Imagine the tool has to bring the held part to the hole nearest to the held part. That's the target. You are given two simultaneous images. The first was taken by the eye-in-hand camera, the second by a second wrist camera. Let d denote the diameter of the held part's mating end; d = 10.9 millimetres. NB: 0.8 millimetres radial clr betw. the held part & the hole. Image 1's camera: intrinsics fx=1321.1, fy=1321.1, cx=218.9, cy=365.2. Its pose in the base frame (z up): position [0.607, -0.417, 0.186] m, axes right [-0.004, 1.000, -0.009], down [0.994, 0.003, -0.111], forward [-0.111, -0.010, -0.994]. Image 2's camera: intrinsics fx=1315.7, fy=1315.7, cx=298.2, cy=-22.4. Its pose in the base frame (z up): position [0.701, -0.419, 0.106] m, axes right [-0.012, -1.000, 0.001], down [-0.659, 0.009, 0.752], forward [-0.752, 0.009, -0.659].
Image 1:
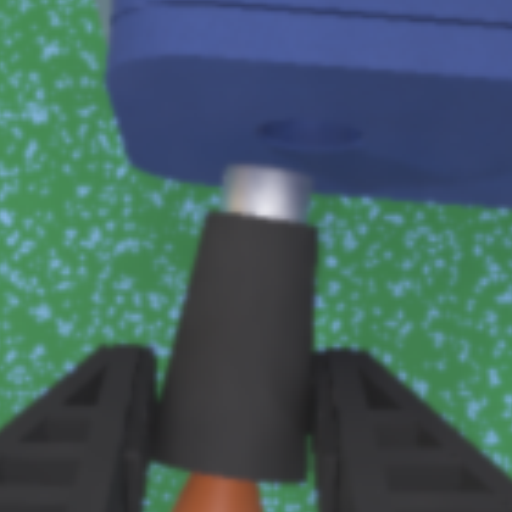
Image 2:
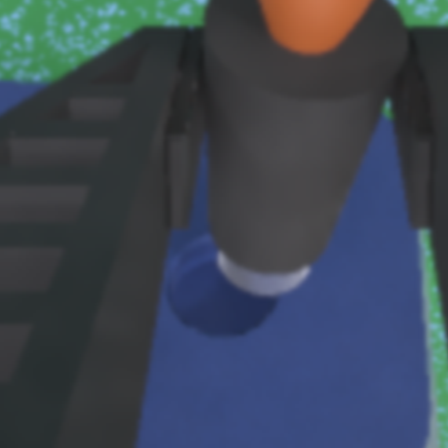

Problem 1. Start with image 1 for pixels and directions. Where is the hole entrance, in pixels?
[310, 136]

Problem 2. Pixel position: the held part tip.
[269, 172]

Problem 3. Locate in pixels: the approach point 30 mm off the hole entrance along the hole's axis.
[291, 383]

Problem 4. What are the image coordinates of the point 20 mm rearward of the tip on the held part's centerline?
[245, 335]

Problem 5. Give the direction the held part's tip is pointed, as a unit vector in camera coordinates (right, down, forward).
[0.15, -0.99, -0.04]

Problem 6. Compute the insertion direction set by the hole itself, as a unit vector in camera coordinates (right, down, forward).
[0.08, -0.99, 0.11]

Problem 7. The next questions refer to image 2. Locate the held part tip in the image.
[263, 257]

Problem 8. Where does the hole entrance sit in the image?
[223, 283]

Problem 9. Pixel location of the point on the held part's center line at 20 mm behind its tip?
[285, 140]

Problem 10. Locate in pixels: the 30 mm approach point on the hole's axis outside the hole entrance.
[229, 139]

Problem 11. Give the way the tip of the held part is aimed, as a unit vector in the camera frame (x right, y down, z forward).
[-0.13, 0.76, 0.64]

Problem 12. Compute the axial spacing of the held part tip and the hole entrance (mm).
4

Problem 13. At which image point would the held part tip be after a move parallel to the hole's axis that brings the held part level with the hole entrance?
[261, 276]

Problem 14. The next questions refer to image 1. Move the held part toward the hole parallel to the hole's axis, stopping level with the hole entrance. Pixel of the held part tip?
[272, 136]

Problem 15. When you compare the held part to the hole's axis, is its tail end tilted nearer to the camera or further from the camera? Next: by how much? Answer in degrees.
8.3° further

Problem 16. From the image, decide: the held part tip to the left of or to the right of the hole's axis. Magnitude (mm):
5 mm left

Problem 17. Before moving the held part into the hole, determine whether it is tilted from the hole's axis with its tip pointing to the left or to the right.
Right

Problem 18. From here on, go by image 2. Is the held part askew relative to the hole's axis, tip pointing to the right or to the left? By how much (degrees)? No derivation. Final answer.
3.5° left

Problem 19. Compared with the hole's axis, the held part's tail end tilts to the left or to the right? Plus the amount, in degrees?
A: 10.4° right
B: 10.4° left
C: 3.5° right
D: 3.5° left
C
